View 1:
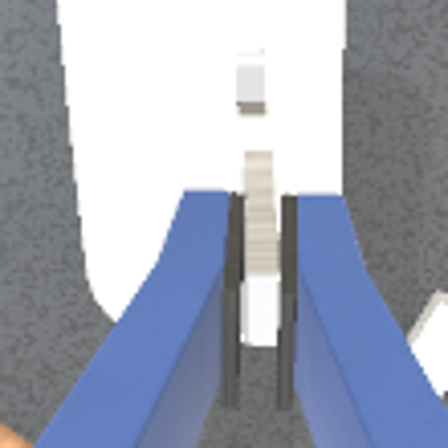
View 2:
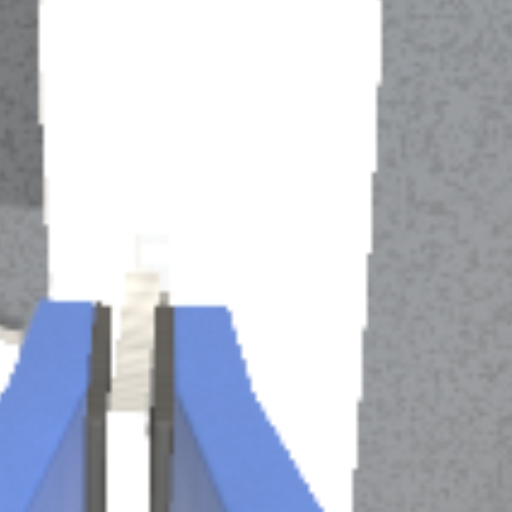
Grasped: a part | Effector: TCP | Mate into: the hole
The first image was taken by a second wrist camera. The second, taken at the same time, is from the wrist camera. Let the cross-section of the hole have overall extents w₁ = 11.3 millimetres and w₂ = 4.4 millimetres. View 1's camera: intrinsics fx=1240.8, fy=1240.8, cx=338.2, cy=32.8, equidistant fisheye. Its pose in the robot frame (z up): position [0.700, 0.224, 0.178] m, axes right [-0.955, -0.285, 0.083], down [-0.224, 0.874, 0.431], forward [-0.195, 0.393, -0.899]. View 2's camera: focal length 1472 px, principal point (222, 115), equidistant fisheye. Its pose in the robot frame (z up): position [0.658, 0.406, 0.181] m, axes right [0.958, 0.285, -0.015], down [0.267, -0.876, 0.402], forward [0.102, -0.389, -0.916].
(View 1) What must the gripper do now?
Roll the part 3 deg counterclockwise, as seen from its tail end. Move the part 6 mm toward the camera. Then guide it straight in.
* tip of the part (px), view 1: (256, 183)
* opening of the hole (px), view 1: (250, 83)
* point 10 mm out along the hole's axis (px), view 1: (252, 115)
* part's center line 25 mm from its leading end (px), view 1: (261, 290)
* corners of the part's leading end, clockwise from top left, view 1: (243, 149), (272, 150), (269, 215), (242, 214)
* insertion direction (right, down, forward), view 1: [-0.08, -0.43, 0.90]
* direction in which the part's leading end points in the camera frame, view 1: [-0.08, -0.43, 0.90]
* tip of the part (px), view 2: (142, 309)
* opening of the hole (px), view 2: (154, 271)
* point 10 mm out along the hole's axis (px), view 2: (149, 310)
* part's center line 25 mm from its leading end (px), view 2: (128, 431)
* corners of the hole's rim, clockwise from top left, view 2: (136, 234), (170, 235), (171, 307), (138, 307)
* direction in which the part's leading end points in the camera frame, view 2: [0.01, -0.40, 0.92]
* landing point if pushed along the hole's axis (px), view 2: (151, 234)
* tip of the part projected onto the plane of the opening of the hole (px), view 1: (253, 116)
